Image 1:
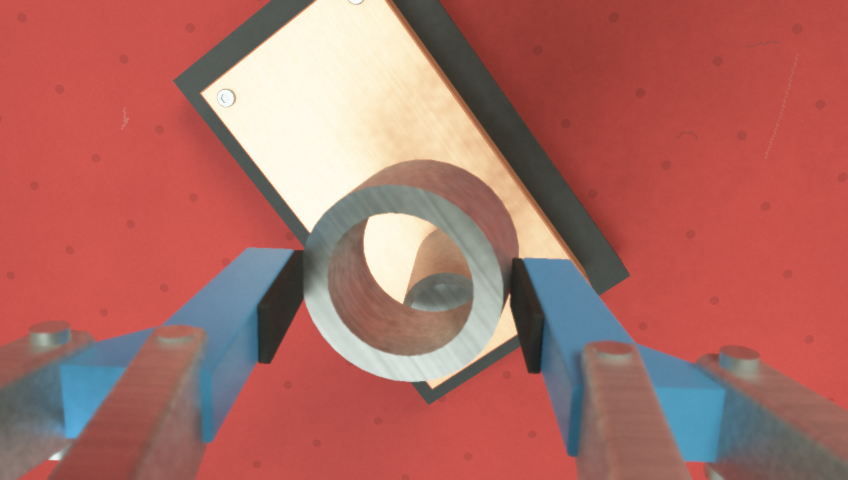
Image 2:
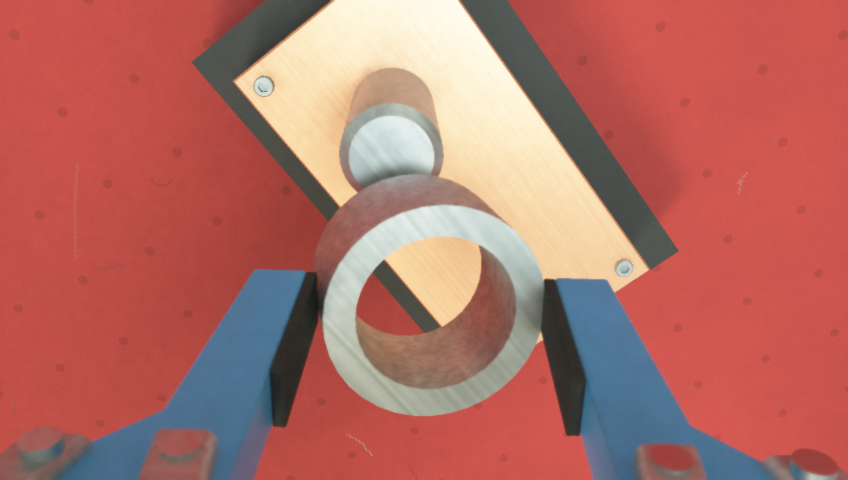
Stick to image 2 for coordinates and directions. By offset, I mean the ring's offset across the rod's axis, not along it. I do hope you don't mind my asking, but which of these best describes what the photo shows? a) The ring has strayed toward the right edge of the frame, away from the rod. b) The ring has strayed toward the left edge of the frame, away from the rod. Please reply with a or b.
a

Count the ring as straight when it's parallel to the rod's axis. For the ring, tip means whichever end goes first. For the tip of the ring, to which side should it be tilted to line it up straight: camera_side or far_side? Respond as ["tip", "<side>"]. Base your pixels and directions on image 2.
["tip", "camera_side"]

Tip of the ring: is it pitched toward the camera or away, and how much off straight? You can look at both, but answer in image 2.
Away, 3°

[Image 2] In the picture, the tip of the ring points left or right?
left

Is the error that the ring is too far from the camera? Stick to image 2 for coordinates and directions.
Yes

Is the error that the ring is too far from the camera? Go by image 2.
Yes
